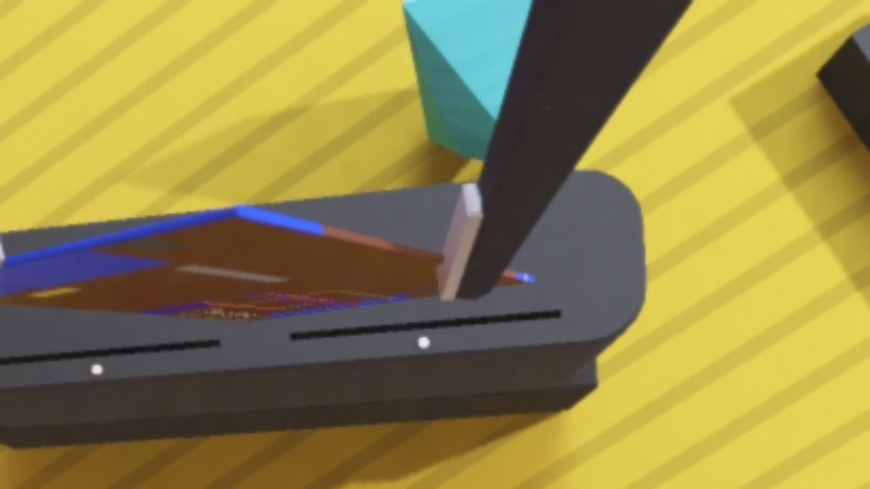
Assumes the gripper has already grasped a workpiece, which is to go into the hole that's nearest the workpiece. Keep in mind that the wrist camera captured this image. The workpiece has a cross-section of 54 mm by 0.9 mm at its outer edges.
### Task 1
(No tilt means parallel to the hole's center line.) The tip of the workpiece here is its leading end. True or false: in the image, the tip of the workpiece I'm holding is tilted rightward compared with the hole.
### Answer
True
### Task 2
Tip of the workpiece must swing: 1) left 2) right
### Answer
1
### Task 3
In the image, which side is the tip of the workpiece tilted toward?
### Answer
Right
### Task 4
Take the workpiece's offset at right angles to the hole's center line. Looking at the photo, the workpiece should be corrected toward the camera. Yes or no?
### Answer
No
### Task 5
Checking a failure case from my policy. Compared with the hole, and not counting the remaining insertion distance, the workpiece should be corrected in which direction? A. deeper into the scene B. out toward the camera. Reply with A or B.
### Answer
A
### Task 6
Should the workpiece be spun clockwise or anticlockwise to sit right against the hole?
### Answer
anticlockwise
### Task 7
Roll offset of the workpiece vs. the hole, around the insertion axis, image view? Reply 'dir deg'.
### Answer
cw 3
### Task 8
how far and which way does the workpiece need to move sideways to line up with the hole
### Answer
9.0 mm right
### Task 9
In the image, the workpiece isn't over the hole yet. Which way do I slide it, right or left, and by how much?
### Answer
Right, 9.0 mm
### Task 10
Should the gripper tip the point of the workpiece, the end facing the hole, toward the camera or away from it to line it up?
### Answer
Toward the camera
